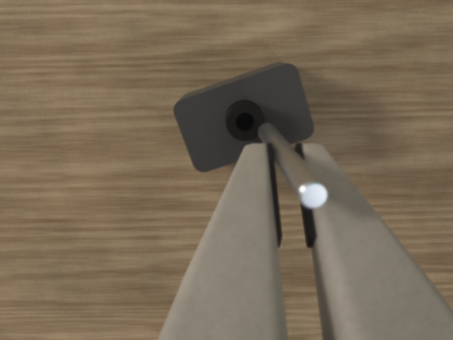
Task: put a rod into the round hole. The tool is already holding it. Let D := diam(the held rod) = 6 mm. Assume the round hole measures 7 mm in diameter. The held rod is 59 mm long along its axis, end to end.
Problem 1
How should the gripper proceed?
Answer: Swing the rod's back end 3.2° to the left, pivoting on its tip. Shift the rod 6.6 mm to the left and 0.8 mm toward the top of the picture. Then push it straight in.
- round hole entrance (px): (245, 122)
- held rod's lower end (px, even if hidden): (266, 131)
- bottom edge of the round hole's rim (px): (244, 131)
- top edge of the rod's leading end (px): (266, 124)
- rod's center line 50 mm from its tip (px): (302, 180)
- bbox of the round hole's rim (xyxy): [235, 112, 254, 131]
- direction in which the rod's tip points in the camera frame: [-0.06, -0.29, 0.96]
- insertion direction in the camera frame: [0.00, -0.27, 0.96]
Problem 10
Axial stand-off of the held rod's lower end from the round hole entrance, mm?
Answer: Hard to tell from nearly end-on: roughly 10 to 26 mm. A side view would settle it.
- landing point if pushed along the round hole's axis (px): (262, 124)
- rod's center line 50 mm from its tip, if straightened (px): (290, 175)
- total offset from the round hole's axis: 6.7 mm
